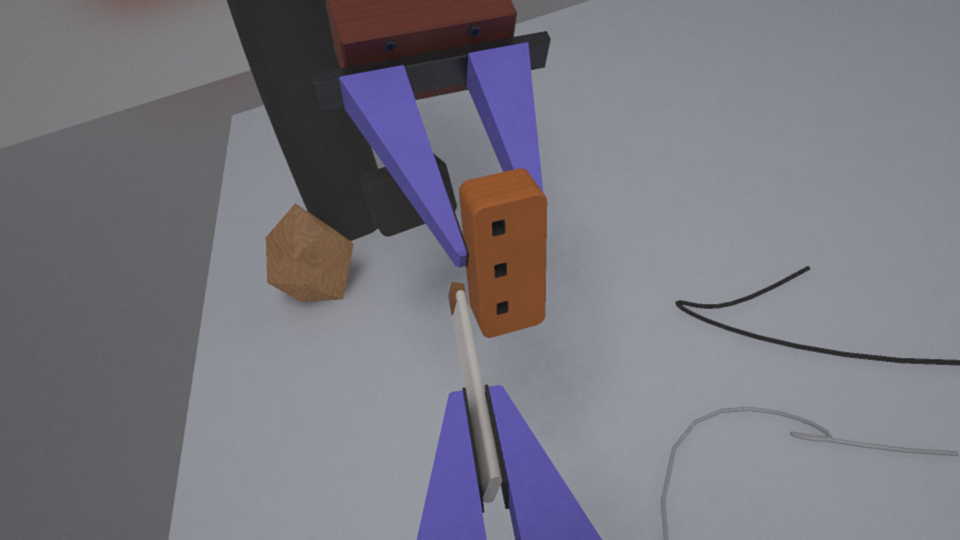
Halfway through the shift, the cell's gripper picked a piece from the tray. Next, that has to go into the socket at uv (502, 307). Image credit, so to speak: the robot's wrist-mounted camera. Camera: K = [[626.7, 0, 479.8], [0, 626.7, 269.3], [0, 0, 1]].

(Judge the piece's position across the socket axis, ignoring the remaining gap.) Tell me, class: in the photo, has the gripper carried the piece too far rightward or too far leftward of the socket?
It has carried it too far leftward.
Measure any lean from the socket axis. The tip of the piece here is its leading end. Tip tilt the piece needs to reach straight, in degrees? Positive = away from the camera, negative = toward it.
-7°
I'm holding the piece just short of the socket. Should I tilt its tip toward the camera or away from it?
Toward the camera.
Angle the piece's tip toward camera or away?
toward
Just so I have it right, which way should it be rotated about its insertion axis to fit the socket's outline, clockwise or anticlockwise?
Anticlockwise
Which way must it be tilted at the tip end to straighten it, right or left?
left
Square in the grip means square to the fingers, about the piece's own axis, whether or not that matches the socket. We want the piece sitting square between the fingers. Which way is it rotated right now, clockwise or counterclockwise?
Right now it's rotated clockwise, by 17°.
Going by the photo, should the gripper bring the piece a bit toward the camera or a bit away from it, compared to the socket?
A bit away from the camera, 30.8 mm.
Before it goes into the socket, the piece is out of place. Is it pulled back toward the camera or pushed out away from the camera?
Pulled back
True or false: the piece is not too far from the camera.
True
